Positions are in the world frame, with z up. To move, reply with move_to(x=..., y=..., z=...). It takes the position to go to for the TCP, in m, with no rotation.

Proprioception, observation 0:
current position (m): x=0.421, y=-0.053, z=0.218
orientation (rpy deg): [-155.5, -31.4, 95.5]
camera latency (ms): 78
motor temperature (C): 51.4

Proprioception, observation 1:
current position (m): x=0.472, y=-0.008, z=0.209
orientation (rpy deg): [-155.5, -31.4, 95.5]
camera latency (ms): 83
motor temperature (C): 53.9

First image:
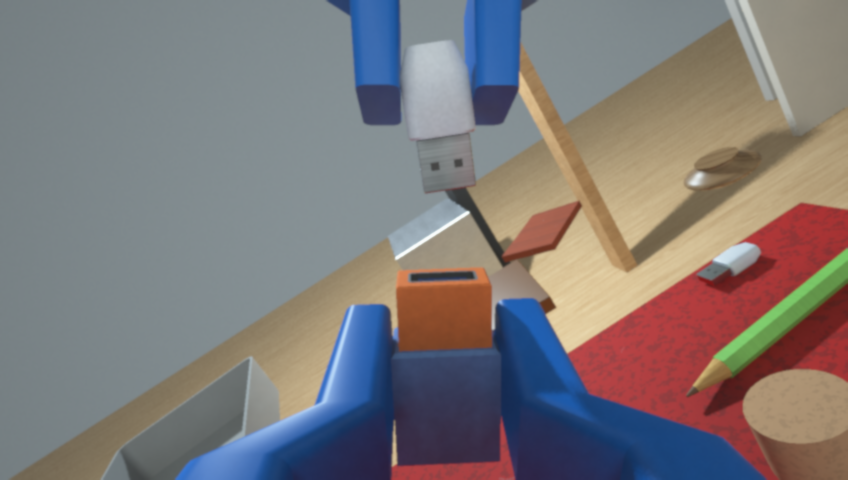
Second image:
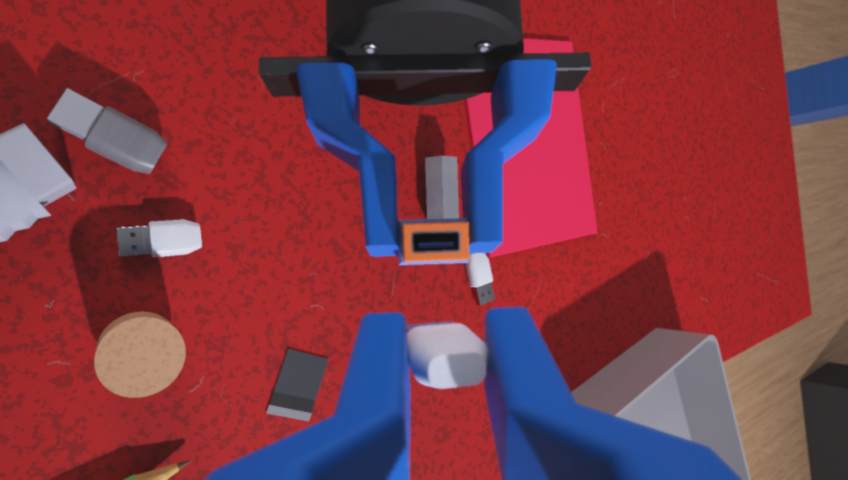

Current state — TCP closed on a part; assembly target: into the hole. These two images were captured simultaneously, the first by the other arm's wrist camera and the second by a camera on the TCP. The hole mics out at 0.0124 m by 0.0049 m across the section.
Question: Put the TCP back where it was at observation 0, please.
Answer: move_to(x=0.421, y=-0.053, z=0.218)
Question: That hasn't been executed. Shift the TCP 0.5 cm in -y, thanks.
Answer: move_to(x=0.472, y=-0.013, z=0.209)
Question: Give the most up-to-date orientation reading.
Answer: [-155.5, -31.4, 95.5]
